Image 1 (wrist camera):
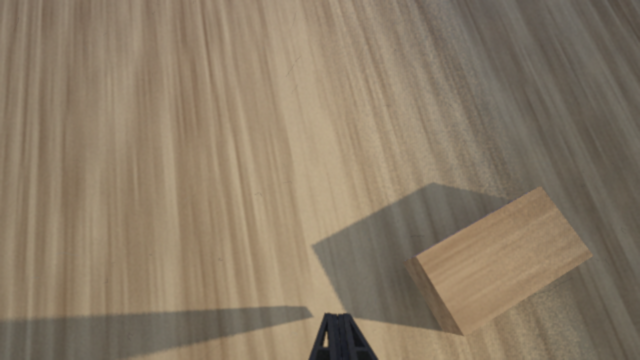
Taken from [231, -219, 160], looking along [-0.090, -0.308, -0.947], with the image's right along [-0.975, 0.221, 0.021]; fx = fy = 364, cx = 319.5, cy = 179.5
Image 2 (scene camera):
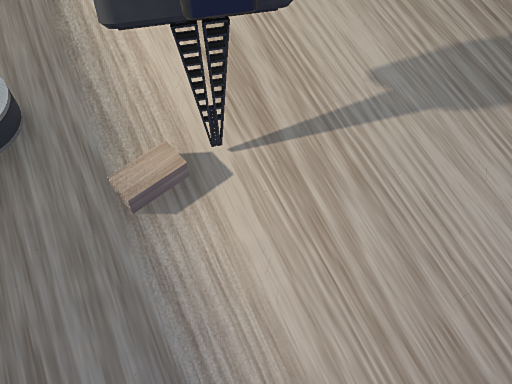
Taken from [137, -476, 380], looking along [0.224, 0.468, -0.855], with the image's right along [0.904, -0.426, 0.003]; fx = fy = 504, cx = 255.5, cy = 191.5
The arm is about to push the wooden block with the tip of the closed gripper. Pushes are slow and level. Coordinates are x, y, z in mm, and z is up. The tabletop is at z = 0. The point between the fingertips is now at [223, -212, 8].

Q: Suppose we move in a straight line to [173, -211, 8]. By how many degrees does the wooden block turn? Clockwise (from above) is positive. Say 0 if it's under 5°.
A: -9

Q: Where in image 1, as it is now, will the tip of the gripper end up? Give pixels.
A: [458, 290]

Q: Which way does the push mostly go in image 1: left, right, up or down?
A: right
